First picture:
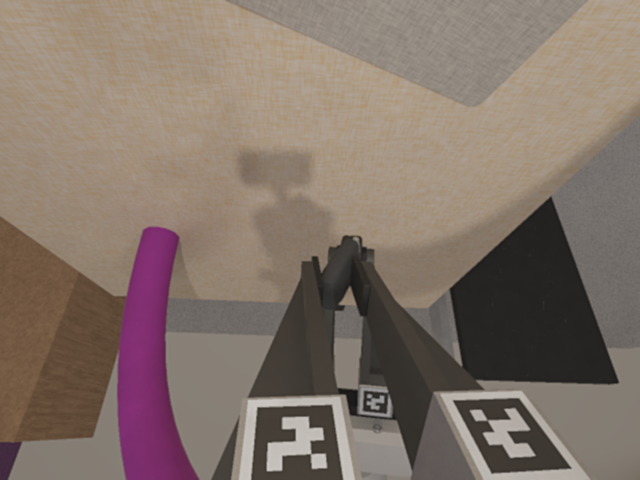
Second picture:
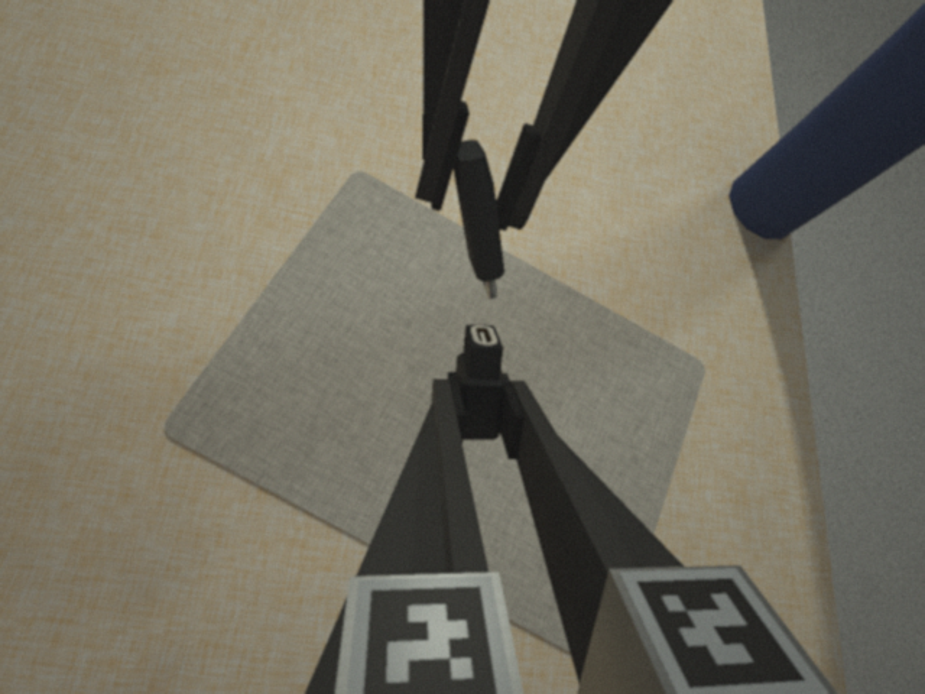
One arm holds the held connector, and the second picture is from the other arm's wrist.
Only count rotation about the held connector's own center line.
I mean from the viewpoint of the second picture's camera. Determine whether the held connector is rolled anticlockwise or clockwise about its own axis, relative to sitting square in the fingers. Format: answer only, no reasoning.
anticlockwise
